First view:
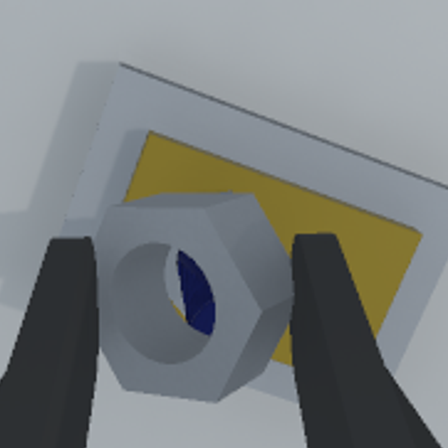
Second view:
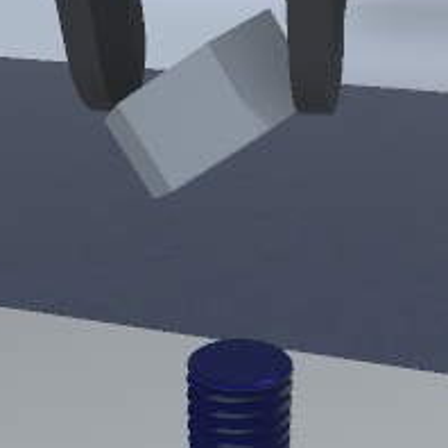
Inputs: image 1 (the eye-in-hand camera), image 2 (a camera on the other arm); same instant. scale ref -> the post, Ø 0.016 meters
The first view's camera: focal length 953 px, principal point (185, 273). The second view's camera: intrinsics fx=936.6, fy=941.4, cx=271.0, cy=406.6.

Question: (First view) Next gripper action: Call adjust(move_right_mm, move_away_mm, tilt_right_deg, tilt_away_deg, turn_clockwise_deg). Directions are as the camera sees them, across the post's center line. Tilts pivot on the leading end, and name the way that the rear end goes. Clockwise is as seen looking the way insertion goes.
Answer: adjust(0.8, 18.6, 32, 12, 0)
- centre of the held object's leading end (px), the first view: (213, 281)
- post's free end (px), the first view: (233, 337)
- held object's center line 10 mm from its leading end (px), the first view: (175, 297)
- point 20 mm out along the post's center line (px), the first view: (246, 381)
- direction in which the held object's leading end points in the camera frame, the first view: [0.52, -0.21, 0.83]
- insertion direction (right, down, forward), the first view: [-0.05, -0.27, 0.96]
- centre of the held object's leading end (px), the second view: (233, 149)
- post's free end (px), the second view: (240, 360)
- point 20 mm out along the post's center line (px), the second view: (241, 225)
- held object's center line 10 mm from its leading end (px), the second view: (197, 88)
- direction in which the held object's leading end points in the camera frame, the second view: [0.52, 0.81, 0.28]
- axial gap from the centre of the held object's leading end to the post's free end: 25.6 mm
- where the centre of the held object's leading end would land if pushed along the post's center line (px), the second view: (233, 309)
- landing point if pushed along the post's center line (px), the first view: (201, 239)
